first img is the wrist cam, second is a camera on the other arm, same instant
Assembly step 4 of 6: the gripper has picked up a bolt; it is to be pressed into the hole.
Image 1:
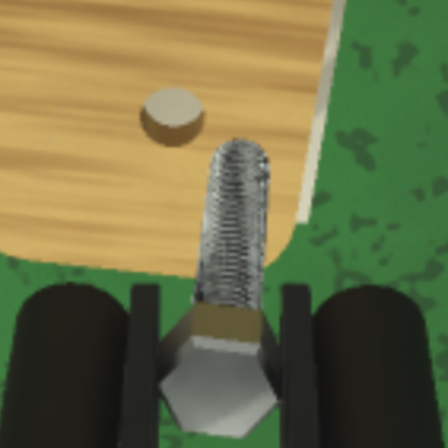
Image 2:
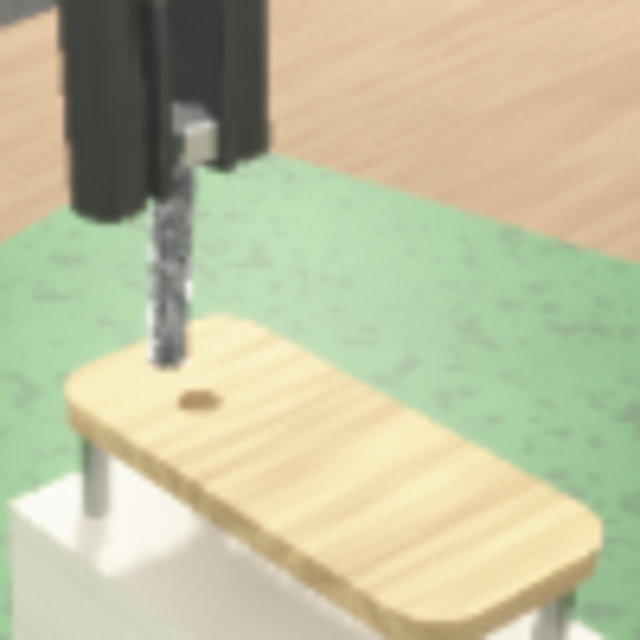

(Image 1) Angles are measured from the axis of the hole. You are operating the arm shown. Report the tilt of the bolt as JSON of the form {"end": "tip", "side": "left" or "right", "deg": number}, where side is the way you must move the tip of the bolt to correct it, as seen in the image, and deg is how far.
{"end": "tip", "side": "left", "deg": 3}
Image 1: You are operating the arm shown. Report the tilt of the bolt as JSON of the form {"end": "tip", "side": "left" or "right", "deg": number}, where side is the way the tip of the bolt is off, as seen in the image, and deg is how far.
{"end": "tip", "side": "right", "deg": 3}
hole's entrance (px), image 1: (172, 117)
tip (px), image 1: (240, 164)
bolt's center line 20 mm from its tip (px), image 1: (229, 275)
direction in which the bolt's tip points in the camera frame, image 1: [0.07, -0.58, 0.81]
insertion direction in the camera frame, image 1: [0.02, -0.56, 0.83]
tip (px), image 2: (167, 362)
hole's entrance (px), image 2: (199, 402)
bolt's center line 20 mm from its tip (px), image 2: (172, 233)
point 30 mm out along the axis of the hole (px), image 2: (205, 218)
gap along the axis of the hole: 10 mm
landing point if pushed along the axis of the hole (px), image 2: (165, 419)
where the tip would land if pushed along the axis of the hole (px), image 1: (239, 121)
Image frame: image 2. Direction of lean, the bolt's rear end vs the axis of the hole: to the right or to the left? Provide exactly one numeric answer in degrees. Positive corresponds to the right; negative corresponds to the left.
1
